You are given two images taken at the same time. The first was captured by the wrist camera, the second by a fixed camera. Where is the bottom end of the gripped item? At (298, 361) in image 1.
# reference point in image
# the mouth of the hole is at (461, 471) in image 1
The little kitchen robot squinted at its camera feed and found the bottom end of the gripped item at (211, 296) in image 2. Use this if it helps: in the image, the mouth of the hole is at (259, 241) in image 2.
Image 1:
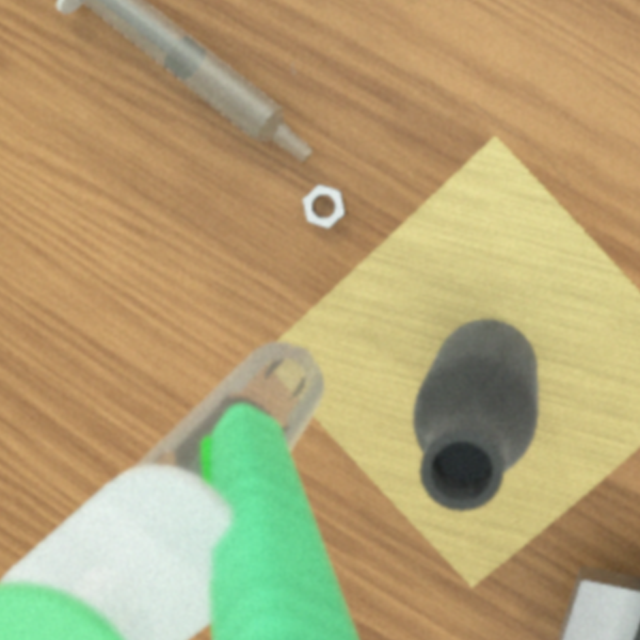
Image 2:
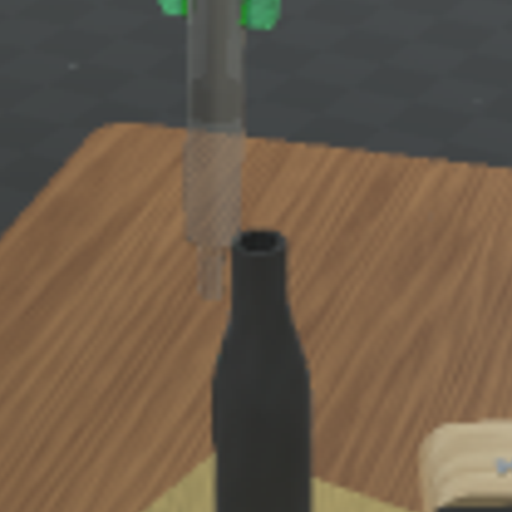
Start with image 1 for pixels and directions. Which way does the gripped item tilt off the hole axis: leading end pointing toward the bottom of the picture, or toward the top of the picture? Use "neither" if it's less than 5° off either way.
neither

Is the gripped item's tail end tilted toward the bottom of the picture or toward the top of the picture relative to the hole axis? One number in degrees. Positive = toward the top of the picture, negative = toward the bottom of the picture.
-3

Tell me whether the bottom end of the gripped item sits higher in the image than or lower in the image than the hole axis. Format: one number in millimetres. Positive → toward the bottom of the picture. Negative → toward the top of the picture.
-15.1

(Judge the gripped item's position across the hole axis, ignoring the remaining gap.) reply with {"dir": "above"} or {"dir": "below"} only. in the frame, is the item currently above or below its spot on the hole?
{"dir": "above"}

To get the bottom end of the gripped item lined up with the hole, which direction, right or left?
right

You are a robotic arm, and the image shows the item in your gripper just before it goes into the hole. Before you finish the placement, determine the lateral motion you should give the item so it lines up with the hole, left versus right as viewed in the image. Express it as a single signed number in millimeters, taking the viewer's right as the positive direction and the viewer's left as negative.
+22.9 mm

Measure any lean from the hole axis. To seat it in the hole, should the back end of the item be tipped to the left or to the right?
left

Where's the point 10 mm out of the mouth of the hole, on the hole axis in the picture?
(456, 491)

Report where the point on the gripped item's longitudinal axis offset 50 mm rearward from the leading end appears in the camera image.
(210, 472)

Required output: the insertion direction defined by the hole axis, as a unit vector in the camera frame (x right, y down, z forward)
[0.24, 0.00, 0.97]

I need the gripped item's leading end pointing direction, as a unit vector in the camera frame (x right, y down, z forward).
[0.21, -0.05, 0.98]

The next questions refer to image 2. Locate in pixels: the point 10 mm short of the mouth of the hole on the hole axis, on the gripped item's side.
(258, 198)

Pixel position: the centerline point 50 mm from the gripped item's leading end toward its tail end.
(215, 61)

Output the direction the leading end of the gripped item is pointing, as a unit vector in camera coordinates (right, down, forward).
[-0.02, 0.95, 0.32]

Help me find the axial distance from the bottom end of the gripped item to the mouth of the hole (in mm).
1.5 mm

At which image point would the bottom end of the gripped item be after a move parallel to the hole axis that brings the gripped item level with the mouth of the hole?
(211, 303)

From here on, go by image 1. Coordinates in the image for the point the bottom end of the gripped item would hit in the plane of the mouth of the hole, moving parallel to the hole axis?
(300, 360)
